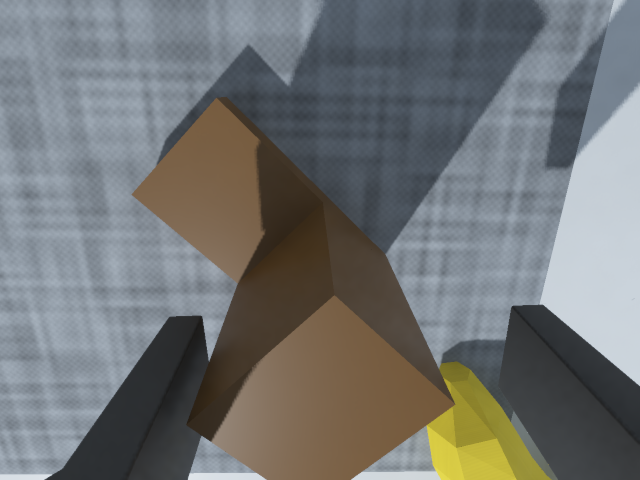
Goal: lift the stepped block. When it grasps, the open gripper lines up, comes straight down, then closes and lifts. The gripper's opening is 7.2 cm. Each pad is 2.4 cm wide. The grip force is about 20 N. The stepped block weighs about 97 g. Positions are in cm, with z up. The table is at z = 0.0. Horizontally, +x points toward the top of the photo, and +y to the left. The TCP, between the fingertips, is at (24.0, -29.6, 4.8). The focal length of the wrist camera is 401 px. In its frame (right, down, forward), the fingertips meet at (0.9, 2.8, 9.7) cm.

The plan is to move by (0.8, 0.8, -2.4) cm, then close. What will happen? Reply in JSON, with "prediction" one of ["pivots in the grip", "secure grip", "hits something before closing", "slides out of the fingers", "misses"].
{"prediction": "secure grip"}

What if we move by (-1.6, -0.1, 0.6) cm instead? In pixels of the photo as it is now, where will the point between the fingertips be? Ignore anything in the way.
(363, 424)

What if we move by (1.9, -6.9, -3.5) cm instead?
(569, 228)
